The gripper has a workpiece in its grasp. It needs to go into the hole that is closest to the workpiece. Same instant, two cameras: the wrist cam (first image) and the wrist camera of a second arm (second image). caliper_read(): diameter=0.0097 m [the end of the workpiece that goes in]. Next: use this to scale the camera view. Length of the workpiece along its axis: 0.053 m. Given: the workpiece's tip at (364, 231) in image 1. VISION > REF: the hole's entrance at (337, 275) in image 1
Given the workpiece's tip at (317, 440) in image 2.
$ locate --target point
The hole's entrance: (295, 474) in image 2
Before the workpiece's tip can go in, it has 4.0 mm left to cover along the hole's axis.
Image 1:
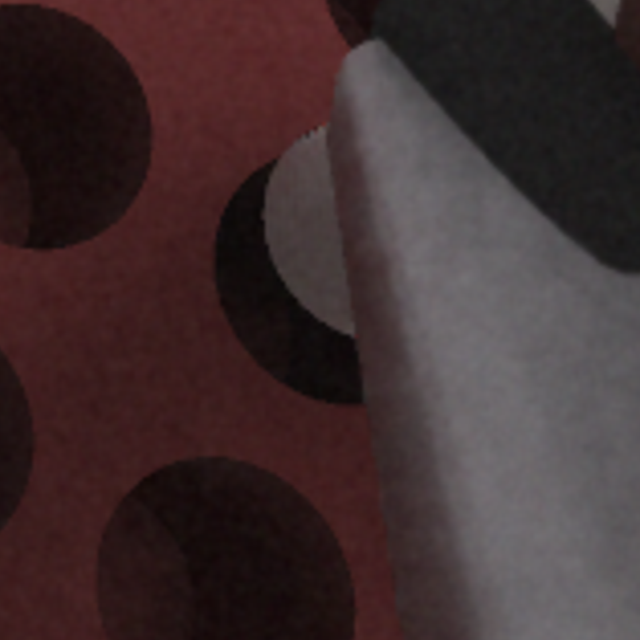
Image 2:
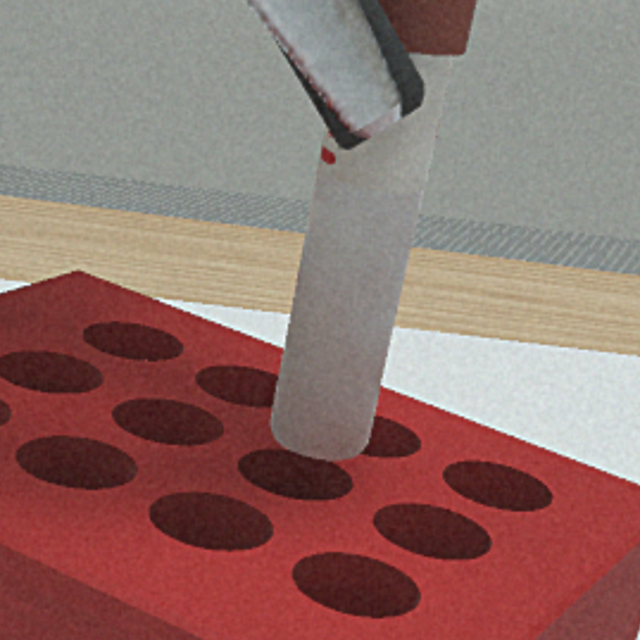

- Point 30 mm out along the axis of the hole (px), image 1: (635, 174)
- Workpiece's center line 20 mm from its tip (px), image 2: (358, 241)
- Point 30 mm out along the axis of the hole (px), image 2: (355, 172)
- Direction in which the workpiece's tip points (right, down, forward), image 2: [-0.18, 0.86, 0.48]
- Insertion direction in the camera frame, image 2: [-0.18, 0.86, 0.48]
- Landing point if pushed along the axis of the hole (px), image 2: (310, 476)
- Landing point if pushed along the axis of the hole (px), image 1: (333, 243)
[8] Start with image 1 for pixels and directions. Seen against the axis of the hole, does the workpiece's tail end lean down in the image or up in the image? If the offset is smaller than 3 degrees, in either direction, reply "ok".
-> ok
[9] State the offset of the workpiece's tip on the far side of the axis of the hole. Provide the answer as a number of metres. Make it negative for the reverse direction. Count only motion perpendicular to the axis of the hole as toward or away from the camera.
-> 0.0004
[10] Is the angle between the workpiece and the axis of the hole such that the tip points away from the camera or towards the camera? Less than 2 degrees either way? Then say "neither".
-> neither
